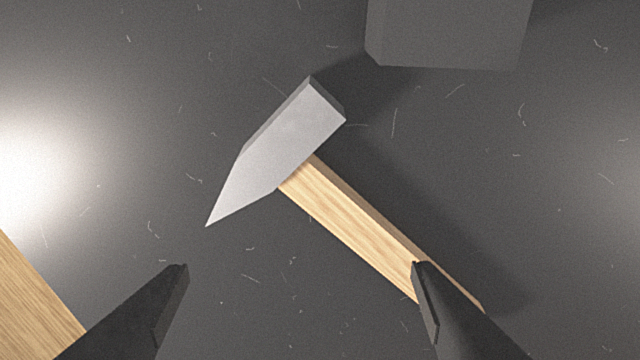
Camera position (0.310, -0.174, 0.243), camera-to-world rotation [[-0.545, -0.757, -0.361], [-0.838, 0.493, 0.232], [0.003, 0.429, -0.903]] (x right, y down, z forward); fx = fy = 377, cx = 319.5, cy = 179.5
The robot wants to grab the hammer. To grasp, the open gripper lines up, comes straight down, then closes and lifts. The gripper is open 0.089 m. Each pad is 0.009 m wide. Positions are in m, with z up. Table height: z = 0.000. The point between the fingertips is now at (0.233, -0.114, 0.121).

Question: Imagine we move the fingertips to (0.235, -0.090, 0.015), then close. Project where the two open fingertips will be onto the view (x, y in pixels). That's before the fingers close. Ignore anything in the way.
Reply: (208, 182) and (341, 180)

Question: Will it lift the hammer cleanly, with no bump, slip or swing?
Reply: No.
